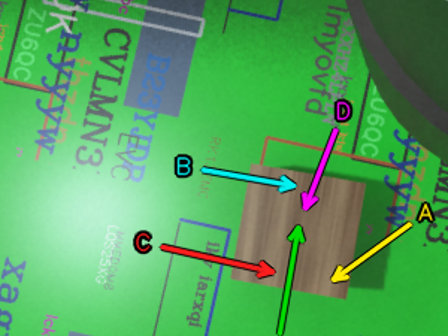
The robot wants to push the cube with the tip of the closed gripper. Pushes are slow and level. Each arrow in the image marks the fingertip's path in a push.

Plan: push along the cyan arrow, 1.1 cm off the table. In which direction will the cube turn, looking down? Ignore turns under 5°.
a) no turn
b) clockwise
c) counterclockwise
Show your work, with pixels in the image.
The push goes from (203, 170) to (293, 185).
In the image, it goes mostly right.
The center of mass is at (297, 229).
The push's line passes above the center of mass.
Pushing right, above the center of mass, turns it clockwise.
Answer: b
